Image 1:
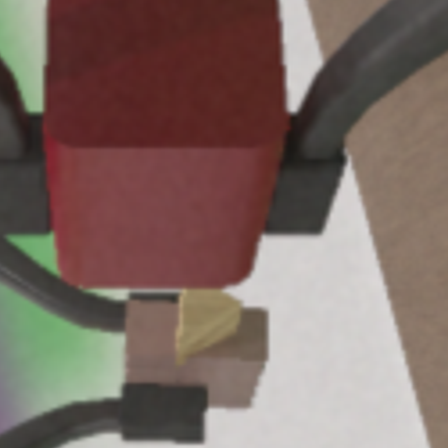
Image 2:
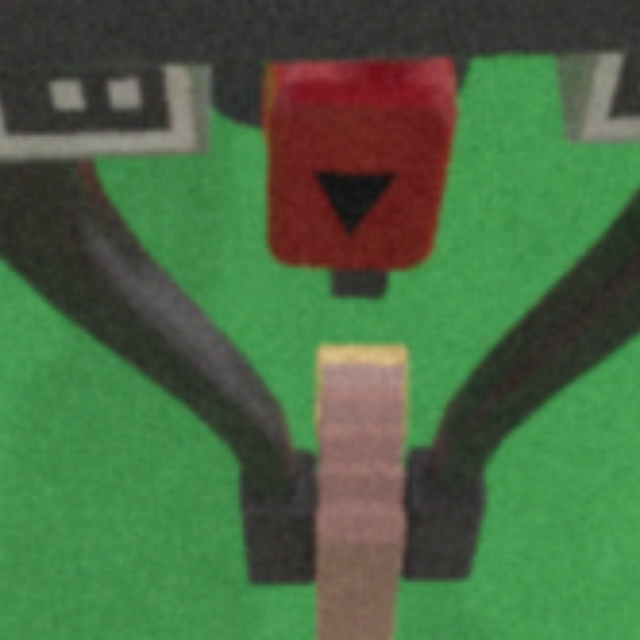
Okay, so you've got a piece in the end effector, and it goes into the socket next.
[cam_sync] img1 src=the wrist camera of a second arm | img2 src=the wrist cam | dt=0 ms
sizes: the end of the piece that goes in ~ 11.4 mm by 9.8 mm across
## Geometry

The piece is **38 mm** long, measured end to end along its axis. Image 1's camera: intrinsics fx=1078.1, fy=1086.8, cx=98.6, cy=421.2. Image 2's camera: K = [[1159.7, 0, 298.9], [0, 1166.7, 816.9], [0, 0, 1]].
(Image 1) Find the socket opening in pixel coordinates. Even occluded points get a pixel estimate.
[157, 215]
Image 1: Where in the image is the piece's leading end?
[202, 298]
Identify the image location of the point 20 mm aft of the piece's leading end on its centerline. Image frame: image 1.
[194, 347]
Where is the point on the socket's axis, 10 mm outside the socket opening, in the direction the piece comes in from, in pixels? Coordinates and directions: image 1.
[155, 253]
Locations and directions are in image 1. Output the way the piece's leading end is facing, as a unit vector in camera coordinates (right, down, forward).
[-0.01, -0.32, -0.95]
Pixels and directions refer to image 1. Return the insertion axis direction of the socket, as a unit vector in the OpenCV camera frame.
[-0.01, -0.38, -0.92]
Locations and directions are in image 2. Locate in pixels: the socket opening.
[353, 195]
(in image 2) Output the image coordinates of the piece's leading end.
[361, 365]
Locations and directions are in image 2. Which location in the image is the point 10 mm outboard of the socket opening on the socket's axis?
[357, 247]
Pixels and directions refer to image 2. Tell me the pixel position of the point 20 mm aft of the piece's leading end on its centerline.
[359, 483]
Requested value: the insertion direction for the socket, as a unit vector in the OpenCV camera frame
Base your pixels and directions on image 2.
[-0.02, -0.90, 0.43]
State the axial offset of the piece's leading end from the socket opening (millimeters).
22.4
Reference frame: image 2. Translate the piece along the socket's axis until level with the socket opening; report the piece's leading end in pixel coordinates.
[354, 248]
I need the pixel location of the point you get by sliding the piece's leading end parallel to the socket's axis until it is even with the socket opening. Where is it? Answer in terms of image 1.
[215, 221]
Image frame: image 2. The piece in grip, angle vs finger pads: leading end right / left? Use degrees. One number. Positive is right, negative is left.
3
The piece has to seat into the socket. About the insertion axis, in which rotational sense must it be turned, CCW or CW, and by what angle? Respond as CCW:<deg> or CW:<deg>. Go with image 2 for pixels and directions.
CW:4
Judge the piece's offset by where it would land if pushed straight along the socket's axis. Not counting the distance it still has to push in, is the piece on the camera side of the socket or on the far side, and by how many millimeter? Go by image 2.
On the far side, 8.2 mm.
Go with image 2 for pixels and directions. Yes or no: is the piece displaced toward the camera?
No
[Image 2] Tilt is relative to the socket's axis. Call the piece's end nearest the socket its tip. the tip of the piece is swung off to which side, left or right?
right
